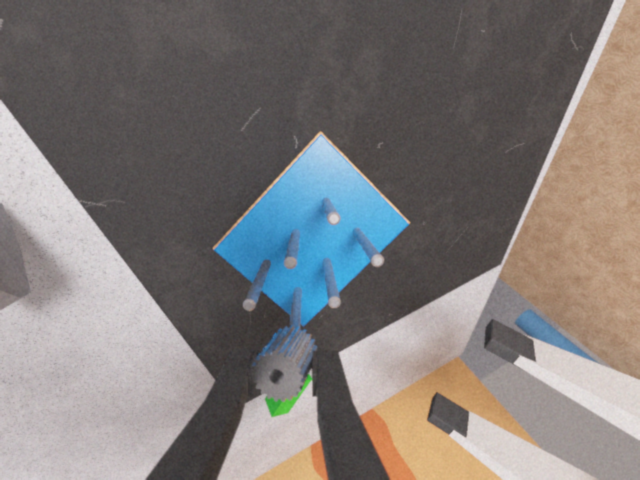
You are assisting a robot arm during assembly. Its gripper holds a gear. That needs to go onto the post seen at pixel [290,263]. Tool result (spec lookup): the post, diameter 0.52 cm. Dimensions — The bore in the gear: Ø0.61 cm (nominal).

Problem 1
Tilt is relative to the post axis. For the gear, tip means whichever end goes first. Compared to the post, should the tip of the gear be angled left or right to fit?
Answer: Left.

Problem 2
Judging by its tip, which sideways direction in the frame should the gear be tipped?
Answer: Left

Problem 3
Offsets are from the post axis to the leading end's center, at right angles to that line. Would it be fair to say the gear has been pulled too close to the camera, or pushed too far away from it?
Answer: pushed

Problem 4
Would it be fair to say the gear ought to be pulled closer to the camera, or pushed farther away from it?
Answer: pulled

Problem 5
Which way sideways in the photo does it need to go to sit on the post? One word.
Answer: left

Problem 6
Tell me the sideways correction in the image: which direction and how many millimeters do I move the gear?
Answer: Left, 5.6 mm
